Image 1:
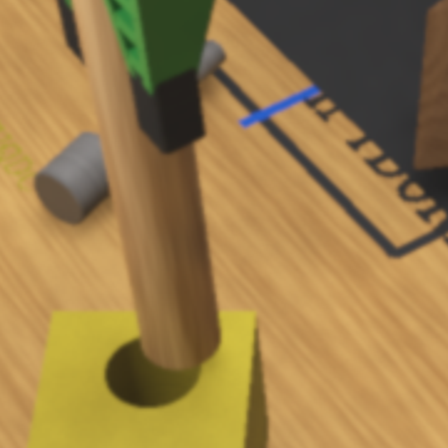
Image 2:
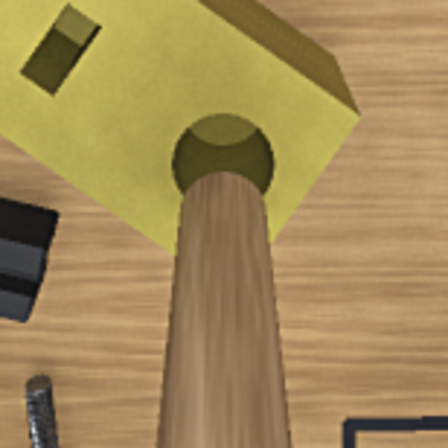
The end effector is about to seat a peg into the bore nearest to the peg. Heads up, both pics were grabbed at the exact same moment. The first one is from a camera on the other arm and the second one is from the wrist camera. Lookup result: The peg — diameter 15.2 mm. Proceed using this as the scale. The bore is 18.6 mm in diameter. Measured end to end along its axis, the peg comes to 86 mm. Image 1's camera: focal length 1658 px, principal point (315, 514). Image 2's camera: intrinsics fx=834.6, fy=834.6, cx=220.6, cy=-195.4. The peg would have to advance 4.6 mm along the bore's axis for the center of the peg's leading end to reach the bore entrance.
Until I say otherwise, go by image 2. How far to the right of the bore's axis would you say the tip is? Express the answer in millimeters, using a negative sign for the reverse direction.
-0.1
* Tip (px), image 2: (223, 215)
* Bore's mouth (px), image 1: (152, 370)
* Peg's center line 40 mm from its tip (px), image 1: (154, 180)
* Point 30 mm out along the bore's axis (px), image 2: (223, 255)
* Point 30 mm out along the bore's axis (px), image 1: (130, 258)

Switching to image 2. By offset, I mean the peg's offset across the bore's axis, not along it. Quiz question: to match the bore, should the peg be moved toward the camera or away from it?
Toward it

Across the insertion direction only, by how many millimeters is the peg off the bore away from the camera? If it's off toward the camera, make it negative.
+6.9 mm

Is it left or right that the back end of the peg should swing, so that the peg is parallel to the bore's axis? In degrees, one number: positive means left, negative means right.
0
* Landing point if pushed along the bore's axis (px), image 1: (184, 354)
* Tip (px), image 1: (181, 338)
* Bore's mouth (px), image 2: (223, 164)
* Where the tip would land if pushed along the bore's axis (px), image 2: (223, 202)
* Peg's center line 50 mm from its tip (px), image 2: (223, 432)

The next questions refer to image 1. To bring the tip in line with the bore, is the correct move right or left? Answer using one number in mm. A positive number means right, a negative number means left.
-6.4

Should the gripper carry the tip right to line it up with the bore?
No
